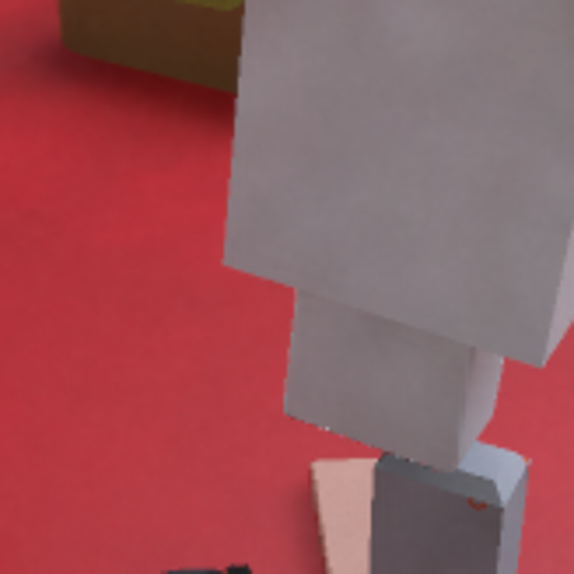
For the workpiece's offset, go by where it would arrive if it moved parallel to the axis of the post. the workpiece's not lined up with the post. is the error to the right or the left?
to the left
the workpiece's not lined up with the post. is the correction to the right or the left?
to the right
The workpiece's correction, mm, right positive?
6.5 mm
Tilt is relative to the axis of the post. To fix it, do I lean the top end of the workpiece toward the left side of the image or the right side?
Left side
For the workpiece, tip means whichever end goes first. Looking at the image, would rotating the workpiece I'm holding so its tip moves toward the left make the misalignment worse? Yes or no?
Yes
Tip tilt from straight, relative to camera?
4° toward the camera.
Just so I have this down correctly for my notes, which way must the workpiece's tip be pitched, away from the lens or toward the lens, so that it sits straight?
Away
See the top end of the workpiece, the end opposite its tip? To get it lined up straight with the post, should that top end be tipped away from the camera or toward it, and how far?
Toward the camera, 4 degrees.
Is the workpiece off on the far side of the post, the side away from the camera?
Yes
